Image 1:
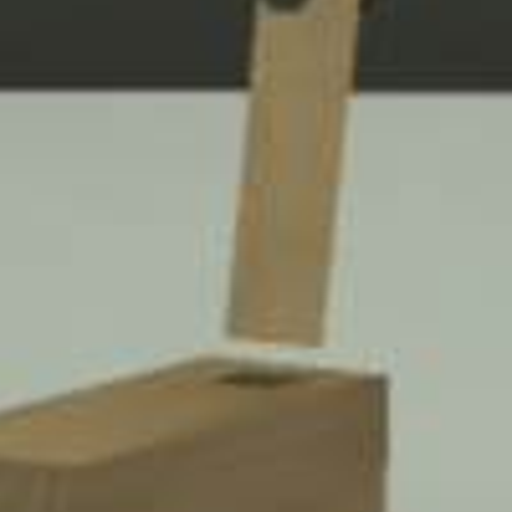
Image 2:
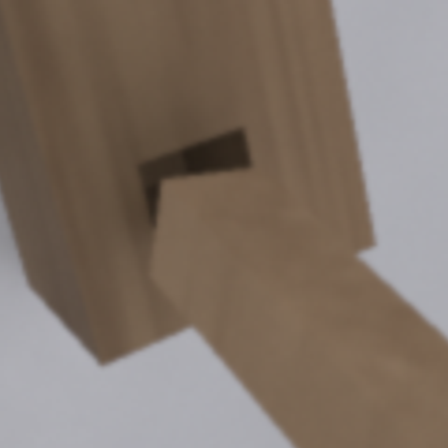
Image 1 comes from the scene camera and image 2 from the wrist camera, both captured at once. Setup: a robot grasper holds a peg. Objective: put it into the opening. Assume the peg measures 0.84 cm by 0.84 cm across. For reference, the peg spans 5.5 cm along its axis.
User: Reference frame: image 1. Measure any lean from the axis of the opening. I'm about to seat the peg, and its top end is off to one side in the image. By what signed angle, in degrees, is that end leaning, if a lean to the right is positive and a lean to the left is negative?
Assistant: 6.1°
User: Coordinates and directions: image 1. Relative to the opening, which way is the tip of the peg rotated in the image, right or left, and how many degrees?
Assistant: Left, 6.1 degrees
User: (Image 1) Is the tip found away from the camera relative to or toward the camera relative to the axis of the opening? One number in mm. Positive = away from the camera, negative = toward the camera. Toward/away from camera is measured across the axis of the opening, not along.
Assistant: -0.9
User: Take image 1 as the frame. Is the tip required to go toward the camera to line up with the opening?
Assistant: No
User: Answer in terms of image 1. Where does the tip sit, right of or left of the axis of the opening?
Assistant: Right
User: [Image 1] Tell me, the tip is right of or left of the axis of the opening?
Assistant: Right
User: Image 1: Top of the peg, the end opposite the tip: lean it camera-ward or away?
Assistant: Camera-ward
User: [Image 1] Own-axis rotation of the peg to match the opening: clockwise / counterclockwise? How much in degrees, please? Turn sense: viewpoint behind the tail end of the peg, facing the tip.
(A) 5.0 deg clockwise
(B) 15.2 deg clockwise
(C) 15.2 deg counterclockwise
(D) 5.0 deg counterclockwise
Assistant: C
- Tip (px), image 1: [272, 343]
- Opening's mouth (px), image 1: [260, 379]
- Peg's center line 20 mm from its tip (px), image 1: [290, 177]
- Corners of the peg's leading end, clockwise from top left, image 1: [223, 338], [275, 343], [322, 348], [270, 343]
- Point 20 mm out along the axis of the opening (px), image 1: [260, 214]
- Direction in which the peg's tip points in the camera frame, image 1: [-0.11, 0.99, 0.01]
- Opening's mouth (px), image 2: [203, 196]
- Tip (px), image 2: [206, 220]
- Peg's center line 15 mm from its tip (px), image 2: [301, 319]
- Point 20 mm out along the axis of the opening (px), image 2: [320, 276]
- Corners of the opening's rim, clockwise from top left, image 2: [137, 164], [243, 126], [265, 225], [162, 266]
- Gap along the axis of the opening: 4.5 mm
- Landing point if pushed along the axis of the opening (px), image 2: [183, 204]
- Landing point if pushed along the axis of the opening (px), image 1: [273, 381]
